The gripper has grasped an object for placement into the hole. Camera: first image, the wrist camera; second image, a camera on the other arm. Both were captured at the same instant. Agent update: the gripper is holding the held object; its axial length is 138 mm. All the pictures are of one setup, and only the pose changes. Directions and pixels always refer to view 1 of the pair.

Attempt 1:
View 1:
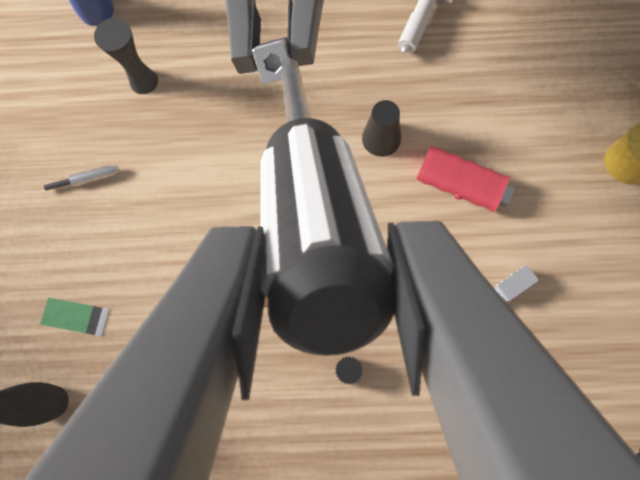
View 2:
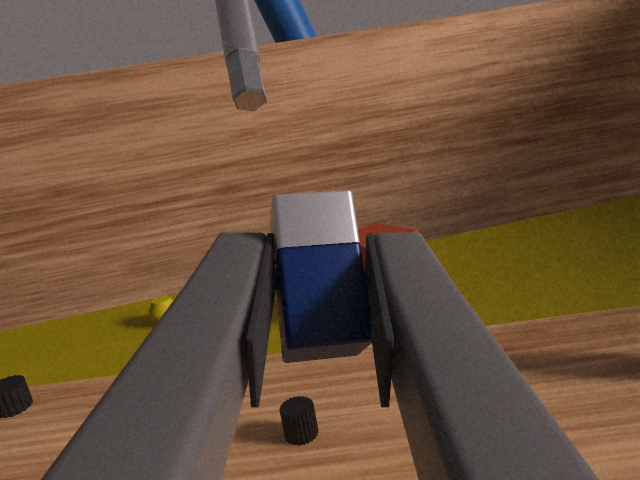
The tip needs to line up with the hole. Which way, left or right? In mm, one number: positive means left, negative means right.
+8
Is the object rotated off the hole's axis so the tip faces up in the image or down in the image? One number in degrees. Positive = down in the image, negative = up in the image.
-7
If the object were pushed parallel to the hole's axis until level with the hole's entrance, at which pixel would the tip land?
(293, 59)
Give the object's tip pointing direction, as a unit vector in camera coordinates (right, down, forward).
[-0.09, -0.53, 0.85]

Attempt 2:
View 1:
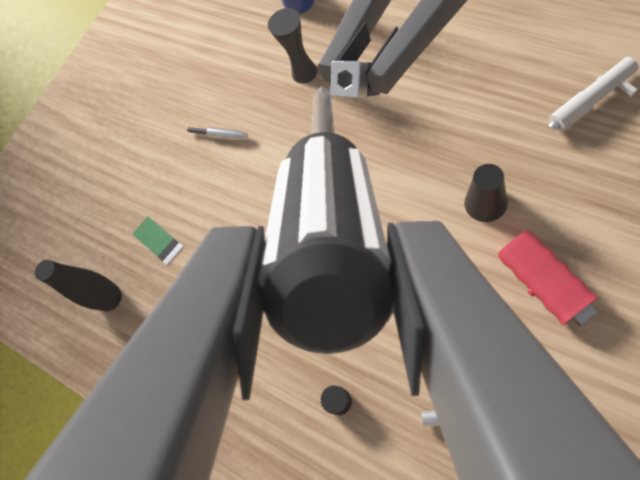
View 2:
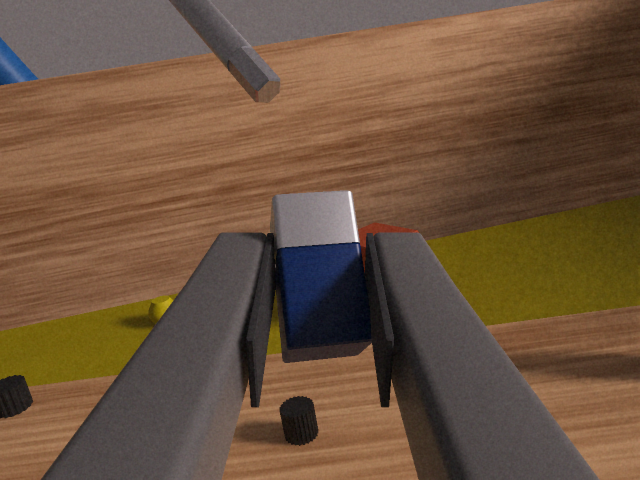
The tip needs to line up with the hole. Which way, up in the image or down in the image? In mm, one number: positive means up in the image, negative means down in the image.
+5
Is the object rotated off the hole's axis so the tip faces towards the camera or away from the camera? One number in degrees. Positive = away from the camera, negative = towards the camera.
+27
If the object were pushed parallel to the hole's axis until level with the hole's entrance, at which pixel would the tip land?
(353, 92)
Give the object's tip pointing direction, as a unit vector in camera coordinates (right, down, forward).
[0.00, -0.45, 0.89]

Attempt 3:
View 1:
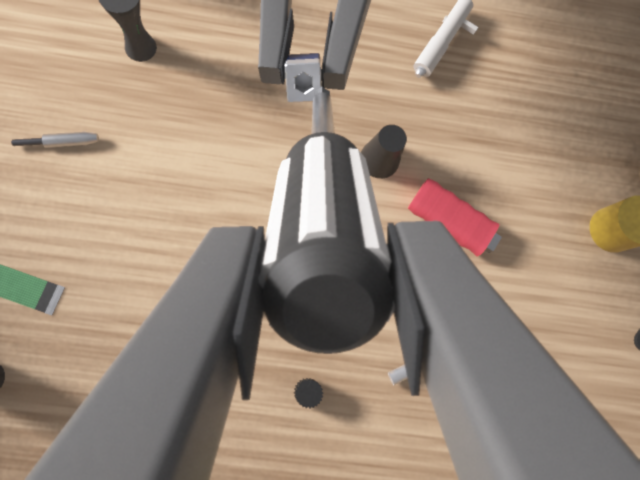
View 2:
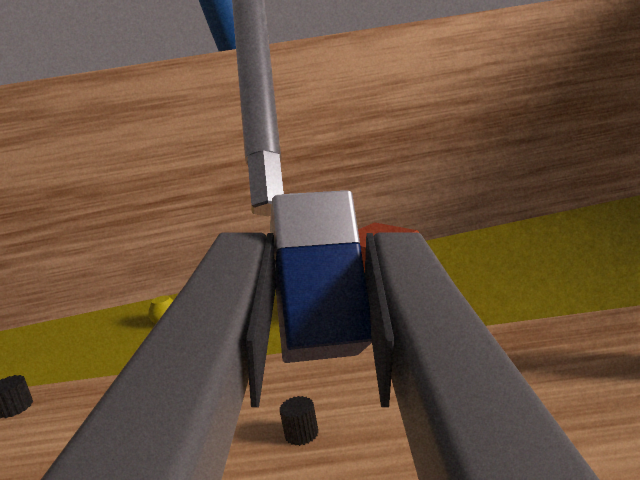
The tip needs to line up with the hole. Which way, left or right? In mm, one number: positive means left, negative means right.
+7
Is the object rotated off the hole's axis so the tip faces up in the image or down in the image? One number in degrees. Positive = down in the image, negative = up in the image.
0
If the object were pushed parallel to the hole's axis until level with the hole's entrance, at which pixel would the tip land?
(322, 94)
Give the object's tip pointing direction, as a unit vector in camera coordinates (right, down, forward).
[0.00, -0.45, 0.89]

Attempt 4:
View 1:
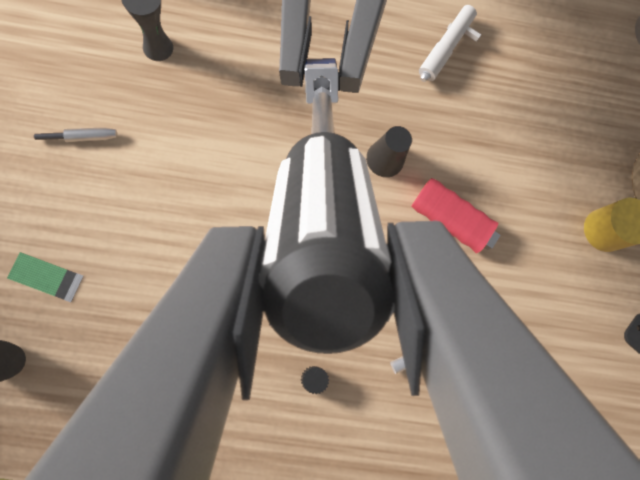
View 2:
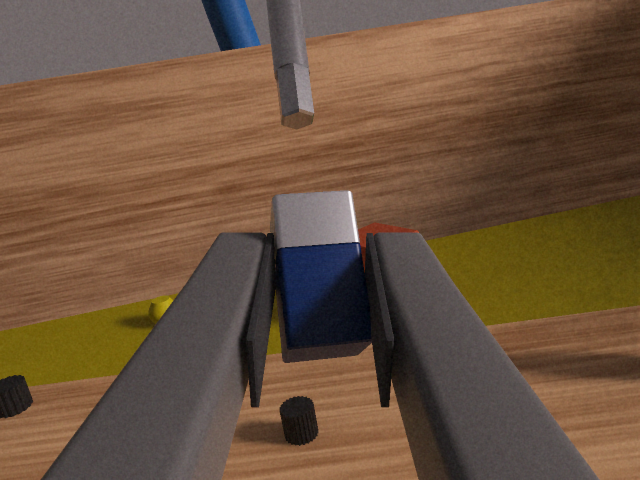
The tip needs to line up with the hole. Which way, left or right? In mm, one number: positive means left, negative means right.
0
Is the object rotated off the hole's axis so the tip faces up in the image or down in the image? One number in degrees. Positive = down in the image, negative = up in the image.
0
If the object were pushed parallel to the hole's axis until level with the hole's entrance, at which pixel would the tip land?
(321, 86)
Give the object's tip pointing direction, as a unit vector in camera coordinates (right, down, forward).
[0.00, -0.45, 0.89]

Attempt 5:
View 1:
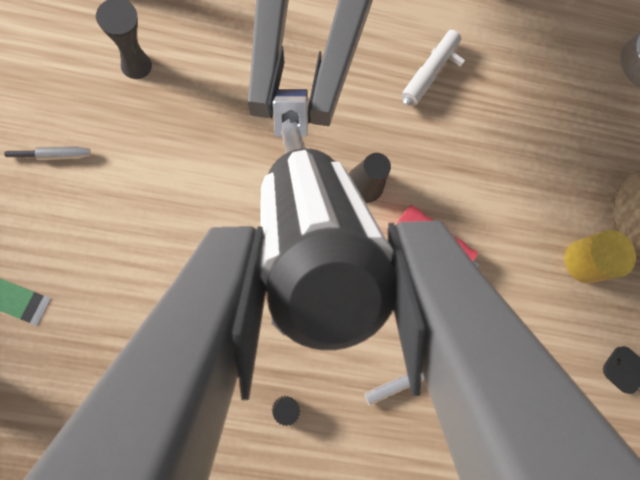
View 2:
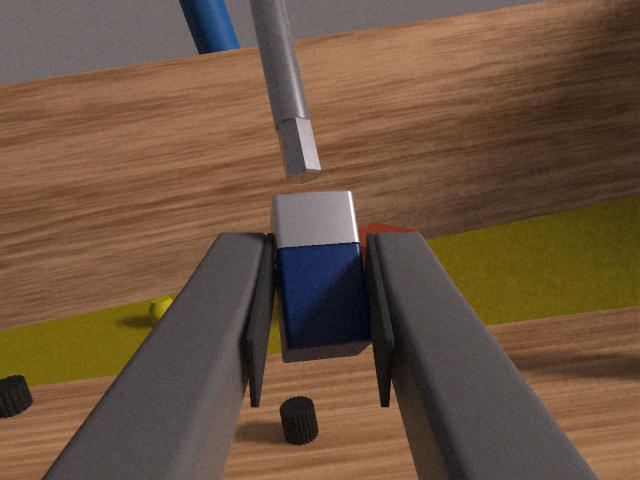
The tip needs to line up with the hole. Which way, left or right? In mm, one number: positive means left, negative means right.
0
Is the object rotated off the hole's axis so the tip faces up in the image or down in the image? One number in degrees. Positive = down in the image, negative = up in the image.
+5
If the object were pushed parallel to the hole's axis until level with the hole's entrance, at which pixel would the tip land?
(290, 122)
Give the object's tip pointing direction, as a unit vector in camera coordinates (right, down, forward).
[-0.10, -0.37, 0.93]

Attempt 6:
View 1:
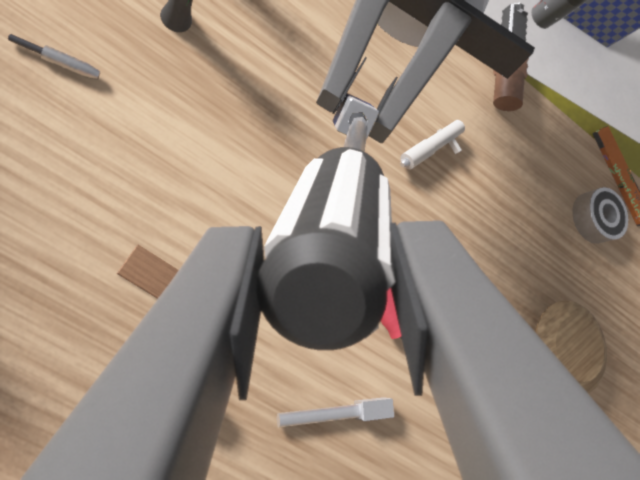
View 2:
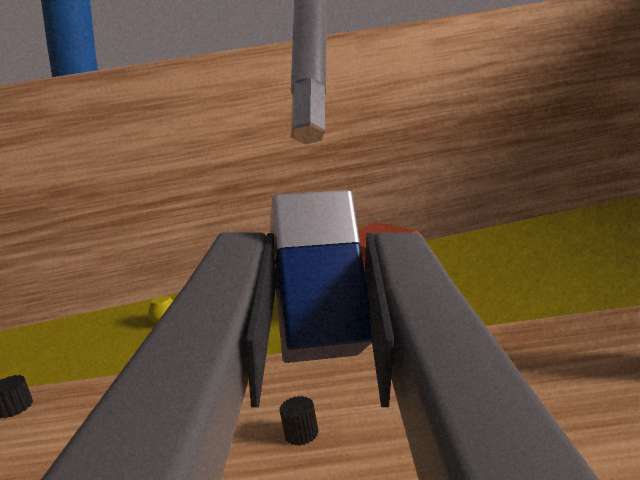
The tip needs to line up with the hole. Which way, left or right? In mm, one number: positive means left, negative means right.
-1
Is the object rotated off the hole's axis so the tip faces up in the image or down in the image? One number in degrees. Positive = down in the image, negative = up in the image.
-1
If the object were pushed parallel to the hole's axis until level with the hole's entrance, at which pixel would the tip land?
(355, 119)
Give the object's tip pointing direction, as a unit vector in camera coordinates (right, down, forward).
[0.11, -0.37, 0.92]
